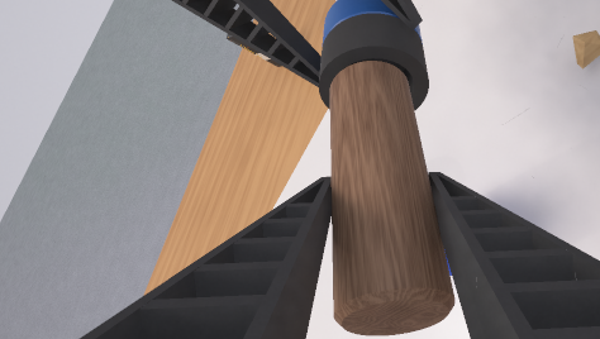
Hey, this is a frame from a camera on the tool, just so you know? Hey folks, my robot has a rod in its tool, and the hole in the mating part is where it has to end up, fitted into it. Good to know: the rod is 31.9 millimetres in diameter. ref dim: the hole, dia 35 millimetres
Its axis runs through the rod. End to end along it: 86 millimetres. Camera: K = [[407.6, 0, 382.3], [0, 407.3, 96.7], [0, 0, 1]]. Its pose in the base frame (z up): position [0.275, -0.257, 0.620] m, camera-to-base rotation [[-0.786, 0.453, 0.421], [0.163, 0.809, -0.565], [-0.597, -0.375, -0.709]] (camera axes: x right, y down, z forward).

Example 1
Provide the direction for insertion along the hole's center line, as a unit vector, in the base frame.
[0.00, -0.98, -0.20]
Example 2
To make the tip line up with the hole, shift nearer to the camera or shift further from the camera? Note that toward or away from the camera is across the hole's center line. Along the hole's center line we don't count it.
Further
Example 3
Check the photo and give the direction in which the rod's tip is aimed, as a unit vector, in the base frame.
[0.06, -0.98, -0.17]
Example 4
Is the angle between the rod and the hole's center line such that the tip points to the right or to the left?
Left
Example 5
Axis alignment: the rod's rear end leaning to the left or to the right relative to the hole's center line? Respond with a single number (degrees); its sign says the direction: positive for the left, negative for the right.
-3
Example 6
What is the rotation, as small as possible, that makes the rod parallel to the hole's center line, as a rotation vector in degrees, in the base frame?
[1, 1, -3]
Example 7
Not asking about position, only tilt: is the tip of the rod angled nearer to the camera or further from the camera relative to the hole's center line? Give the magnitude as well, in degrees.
Further, 1 deg
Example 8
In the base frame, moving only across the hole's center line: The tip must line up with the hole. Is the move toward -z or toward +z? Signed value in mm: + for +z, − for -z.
-7.8
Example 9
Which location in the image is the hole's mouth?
(374, 89)
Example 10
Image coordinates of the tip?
(369, 87)
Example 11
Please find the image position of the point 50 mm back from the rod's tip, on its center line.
(381, 195)
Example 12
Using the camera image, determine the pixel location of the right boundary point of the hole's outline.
(414, 87)
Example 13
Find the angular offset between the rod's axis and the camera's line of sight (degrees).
44 deg
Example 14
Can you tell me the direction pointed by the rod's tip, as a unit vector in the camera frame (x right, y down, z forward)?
[-0.10, -0.71, 0.70]
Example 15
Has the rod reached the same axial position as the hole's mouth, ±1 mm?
No
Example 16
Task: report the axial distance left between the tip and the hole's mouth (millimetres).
7.6 mm
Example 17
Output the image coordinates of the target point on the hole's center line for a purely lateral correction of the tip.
(374, 101)
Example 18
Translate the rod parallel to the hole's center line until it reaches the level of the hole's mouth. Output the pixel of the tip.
(368, 75)
